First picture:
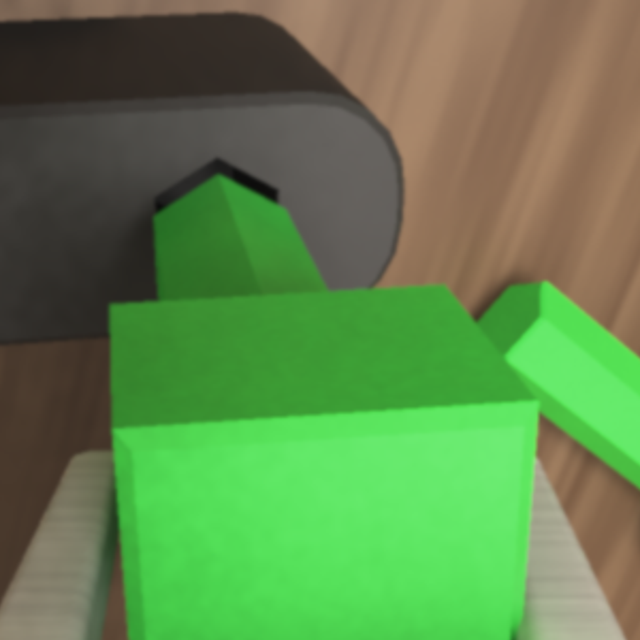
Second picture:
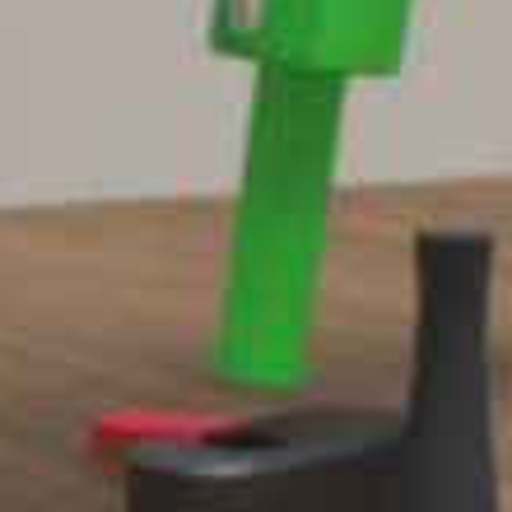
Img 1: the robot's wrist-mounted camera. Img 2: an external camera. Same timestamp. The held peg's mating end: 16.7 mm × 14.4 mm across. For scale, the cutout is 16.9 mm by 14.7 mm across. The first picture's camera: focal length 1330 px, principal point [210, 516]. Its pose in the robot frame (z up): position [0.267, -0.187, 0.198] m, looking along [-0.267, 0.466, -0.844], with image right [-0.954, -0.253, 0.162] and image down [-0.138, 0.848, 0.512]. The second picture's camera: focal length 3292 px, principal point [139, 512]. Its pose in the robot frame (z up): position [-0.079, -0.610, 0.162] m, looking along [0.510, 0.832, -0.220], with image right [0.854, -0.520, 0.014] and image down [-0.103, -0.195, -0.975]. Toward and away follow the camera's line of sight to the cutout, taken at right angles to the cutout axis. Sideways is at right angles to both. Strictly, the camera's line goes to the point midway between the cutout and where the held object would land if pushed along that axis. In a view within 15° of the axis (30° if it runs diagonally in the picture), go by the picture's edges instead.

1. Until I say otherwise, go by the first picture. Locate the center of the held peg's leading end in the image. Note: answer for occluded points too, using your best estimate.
[220, 249]
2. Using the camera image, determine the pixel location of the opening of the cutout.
[217, 228]
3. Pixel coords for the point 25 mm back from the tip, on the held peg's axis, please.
[241, 319]
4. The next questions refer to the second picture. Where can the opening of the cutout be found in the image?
[243, 442]
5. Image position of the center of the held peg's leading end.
[257, 379]
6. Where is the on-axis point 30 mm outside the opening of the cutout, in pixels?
[247, 270]
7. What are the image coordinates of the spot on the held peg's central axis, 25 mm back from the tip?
[278, 237]
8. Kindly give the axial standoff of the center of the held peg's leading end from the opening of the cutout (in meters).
0.0110
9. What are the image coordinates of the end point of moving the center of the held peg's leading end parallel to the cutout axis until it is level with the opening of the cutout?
[255, 442]
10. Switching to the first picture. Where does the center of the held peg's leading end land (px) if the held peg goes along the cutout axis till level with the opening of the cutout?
[204, 217]
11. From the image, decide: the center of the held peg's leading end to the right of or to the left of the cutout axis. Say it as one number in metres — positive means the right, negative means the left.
-0.0007
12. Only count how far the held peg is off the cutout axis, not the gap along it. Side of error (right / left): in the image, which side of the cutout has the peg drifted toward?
Left
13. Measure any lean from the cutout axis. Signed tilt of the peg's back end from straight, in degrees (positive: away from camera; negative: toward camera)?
-6.6°
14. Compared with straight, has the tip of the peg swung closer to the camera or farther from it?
farther
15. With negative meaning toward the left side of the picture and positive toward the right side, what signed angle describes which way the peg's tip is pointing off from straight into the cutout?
+2.5°
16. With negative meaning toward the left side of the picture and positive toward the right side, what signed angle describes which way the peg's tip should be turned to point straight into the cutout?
-2.5°
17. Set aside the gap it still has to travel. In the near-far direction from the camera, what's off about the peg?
It's too near the camera.
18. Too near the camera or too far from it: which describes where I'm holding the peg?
Too near the camera.
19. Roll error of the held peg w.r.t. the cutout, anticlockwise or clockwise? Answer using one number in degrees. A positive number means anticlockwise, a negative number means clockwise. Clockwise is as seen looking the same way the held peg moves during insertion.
1.3
